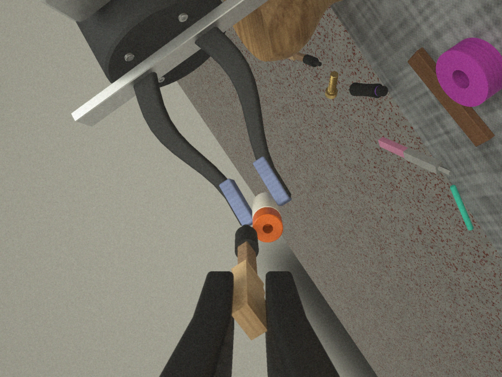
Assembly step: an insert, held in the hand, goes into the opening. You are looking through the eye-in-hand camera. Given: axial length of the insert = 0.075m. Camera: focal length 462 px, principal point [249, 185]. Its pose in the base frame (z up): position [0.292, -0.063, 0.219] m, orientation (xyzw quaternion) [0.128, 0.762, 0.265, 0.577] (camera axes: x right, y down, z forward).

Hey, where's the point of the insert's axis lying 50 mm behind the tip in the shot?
[247, 281]

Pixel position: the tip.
[245, 228]

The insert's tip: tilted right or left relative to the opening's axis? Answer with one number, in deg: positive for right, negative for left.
-1

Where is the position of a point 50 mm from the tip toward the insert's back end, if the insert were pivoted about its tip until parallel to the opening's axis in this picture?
[244, 284]

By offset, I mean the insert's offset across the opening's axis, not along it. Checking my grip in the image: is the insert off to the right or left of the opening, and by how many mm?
Left, 9.9 mm

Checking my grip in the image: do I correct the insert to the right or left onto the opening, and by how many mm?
Right, 9.9 mm

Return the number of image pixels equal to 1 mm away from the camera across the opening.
2.1

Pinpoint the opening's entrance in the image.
[267, 228]

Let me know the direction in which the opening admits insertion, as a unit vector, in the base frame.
[0.94, 0.00, -0.35]

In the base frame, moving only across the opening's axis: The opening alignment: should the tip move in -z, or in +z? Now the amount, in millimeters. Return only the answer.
-z, 7.8 mm

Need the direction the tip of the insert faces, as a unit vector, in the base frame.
[0.95, 0.01, -0.32]

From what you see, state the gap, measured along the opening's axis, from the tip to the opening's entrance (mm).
0.6 mm

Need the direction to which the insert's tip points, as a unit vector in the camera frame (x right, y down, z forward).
[-0.02, -0.27, 0.96]

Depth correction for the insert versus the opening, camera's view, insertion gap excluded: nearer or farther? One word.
farther

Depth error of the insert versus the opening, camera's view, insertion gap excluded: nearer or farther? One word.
nearer

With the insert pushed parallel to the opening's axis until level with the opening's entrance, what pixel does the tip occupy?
[245, 228]
